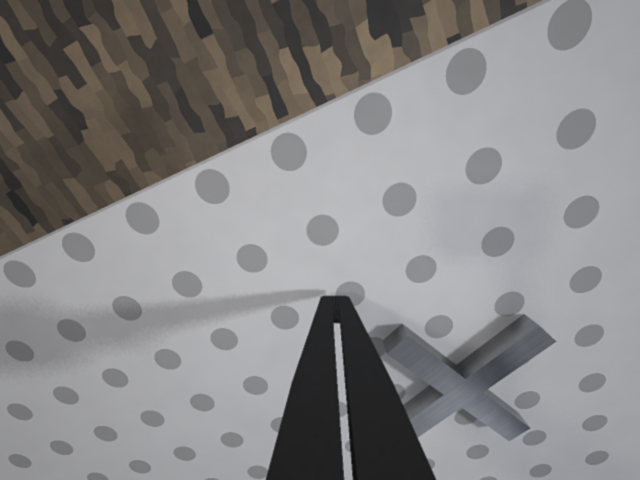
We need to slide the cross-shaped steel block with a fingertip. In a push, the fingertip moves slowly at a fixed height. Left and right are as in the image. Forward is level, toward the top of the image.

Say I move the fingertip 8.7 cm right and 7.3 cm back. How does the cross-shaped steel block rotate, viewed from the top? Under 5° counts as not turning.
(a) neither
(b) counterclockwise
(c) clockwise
a

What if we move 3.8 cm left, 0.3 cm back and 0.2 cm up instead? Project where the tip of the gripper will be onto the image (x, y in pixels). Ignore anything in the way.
(279, 302)

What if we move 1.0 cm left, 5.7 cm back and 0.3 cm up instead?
(319, 364)
